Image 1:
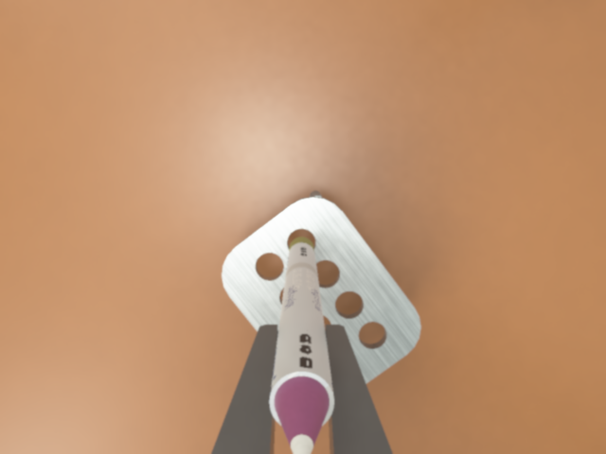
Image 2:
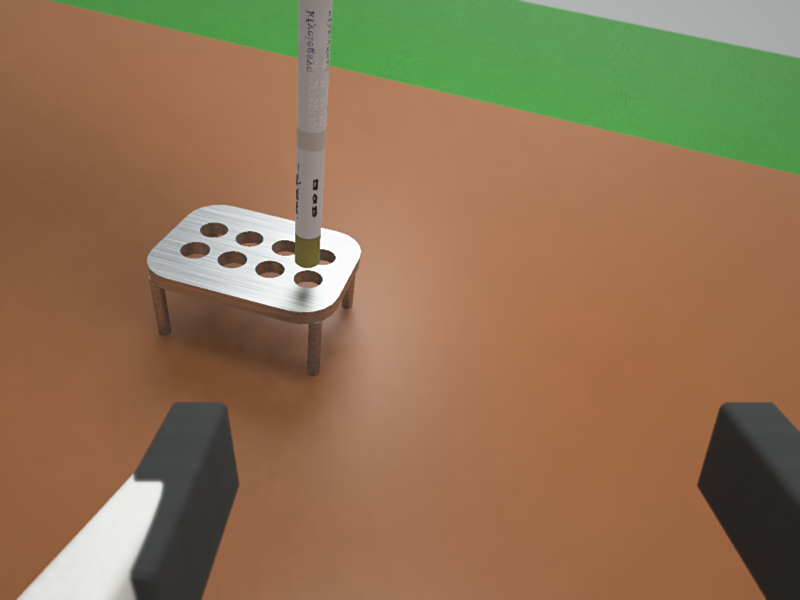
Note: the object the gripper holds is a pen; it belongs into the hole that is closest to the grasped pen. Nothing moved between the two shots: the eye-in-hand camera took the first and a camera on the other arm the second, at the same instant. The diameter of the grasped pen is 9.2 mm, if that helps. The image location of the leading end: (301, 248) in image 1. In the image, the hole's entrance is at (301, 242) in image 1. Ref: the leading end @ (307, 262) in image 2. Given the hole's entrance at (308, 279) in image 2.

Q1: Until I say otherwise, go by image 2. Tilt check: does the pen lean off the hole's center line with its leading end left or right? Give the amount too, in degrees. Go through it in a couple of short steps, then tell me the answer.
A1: Leading end at (307, 262)
50 mm back along its center line: (311, 137)
If it were straight, that would be at (311, 137)
The difference has a component of 0.0 px left
At about 3.16 px/mm, that's 0.0 / 3.16 = 0.0 mm
Its rear end leans asin(0.0 / 50) = 0° that way
=> 0°
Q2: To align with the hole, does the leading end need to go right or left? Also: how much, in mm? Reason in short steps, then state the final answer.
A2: Leading end at (307, 262), hole at (308, 279)
Gap along the axis ≈ 7.0 mm
Pushed straight in, it lands at (306, 277)
Its miss has a component of 1.7 px left
Scale that way ≈ 2.66 px/mm
Offset = 1.7 / 2.66 = 0.6 mm
=> 0.6 mm right
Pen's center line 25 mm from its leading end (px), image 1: (301, 262)
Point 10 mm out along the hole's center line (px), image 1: (301, 247)
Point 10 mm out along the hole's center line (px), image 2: (308, 257)
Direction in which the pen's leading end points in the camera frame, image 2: [-0.12, 0.76, 0.63]
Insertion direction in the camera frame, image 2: [-0.12, 0.76, 0.63]
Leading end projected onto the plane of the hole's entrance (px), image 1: (301, 245)
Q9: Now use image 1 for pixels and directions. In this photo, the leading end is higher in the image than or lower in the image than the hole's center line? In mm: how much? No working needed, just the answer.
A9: 1.1 mm lower
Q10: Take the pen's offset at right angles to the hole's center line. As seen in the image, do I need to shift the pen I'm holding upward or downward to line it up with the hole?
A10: upward
